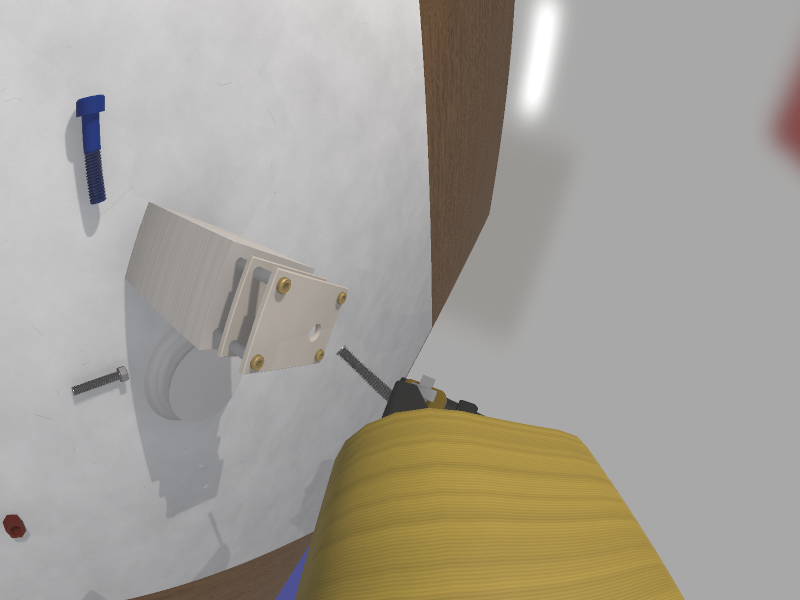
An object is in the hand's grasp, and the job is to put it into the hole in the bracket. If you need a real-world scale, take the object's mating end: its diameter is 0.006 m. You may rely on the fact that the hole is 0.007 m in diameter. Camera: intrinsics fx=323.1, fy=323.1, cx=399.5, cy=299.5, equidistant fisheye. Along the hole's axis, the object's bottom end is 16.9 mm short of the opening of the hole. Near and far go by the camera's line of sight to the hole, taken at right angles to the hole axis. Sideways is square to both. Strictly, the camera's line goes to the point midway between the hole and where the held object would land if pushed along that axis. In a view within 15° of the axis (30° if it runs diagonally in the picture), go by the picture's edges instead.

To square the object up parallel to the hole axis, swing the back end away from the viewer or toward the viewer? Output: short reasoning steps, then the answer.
If it were straight, the object would be seen about 67° from end-on
It's seen about 87° from end-on
Its back end leans 87 - 67 = 20° away from the viewer, so its tip points toward the viewer
Answer: toward
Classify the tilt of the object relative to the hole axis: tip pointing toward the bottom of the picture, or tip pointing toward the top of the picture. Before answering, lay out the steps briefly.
Tip at [340, 349]
20 mm back along its center line: [372, 380]
If it were straight, that would be at [378, 369]
The difference has a component of 12.9 px toward the bottom of the picture
At about 2.25 px/mm, that's 12.9 / 2.25 = 5.7 mm
Its back end leans asin(5.7 / 20) = 17° that way, so its tip points toward the top of the picture
Answer: up
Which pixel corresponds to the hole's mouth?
[315, 332]
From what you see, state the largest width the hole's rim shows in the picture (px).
14 px
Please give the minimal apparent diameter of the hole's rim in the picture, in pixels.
7 px
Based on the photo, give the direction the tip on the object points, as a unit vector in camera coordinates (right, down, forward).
[-0.72, -0.69, 0.03]
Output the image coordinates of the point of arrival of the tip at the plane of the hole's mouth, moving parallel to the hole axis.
[311, 334]
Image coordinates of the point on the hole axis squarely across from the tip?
[343, 348]
